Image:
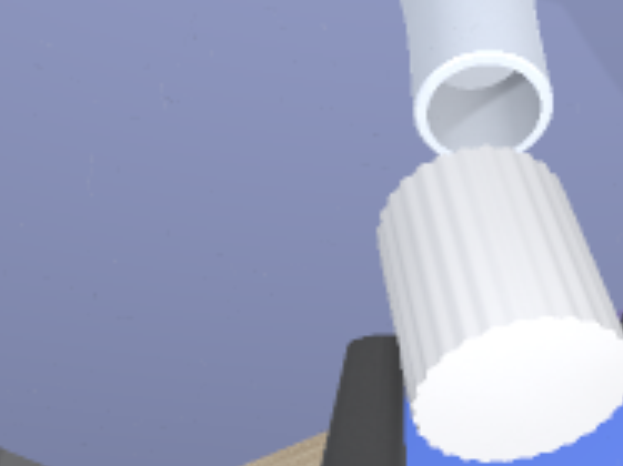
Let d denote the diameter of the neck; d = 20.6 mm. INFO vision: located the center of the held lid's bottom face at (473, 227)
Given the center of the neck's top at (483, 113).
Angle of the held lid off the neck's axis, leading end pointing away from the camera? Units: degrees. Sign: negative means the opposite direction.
+5

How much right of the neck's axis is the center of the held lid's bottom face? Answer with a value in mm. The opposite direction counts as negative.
-4

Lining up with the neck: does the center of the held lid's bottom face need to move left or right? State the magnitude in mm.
Right, 4 mm

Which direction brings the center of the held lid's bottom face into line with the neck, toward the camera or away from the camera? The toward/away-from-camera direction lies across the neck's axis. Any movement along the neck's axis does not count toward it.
Toward

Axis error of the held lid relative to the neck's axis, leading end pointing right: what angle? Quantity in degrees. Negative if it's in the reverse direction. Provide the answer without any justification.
-7

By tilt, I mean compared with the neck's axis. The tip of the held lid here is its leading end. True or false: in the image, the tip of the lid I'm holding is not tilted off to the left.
False
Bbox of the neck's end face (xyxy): [417, 56, 550, 164]
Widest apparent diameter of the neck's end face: 135 px
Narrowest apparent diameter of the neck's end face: 107 px
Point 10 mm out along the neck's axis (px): (490, 160)
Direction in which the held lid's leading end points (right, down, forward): [-0.19, -0.76, 0.62]
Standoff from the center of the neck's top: 19 mm
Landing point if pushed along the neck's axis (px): (462, 134)
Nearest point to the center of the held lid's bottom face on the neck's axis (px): (496, 206)
